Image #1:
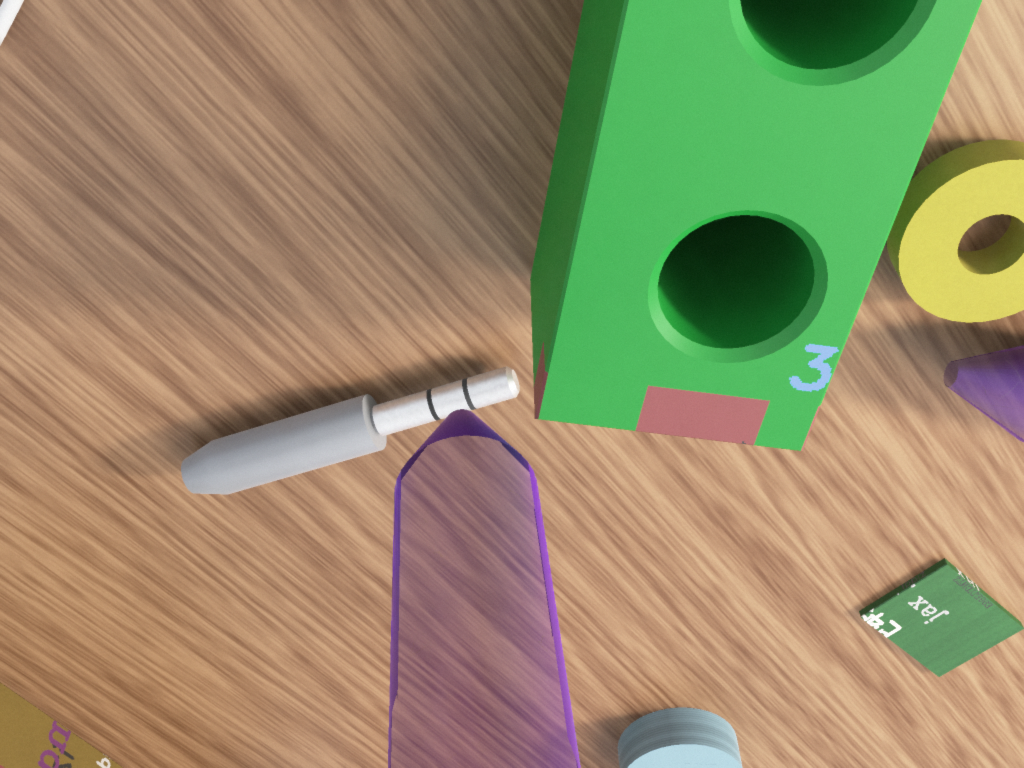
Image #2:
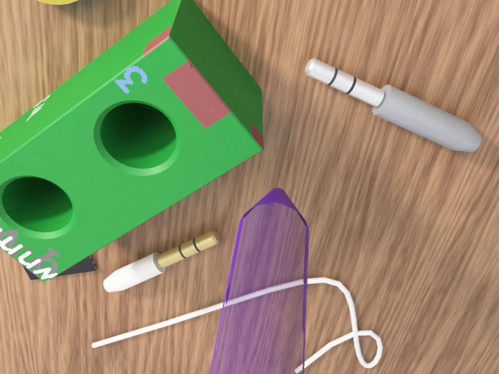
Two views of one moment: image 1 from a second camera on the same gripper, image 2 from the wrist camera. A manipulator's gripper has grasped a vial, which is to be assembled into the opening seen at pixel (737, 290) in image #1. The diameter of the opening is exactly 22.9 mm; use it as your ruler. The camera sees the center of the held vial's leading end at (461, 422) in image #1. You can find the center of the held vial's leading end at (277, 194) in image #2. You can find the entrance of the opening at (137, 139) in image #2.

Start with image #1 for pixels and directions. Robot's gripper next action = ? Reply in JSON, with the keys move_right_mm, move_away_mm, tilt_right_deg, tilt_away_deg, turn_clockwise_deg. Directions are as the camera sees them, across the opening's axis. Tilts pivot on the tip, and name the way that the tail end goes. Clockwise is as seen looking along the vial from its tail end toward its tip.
{"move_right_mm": 42.7, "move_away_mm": -13.7, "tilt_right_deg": -5, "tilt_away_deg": 4, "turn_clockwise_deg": 0}
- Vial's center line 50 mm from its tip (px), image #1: (477, 666)
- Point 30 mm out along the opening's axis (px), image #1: (776, 417)
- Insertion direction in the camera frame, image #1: [0.00, -0.59, 0.80]
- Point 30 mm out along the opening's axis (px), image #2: (117, 199)
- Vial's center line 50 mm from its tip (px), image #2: (263, 320)
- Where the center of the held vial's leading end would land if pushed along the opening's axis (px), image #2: (277, 182)
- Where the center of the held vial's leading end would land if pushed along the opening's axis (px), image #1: (463, 396)
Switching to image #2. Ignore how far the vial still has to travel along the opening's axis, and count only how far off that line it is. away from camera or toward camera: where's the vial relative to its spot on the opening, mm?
away from camera, 9.1 mm
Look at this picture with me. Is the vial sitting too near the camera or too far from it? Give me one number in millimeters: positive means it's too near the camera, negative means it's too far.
-9.1 mm
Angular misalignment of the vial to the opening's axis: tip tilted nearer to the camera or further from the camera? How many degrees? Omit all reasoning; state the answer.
Nearer, 1.2°
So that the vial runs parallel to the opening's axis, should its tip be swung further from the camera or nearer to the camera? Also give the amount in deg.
Further, 1.2°
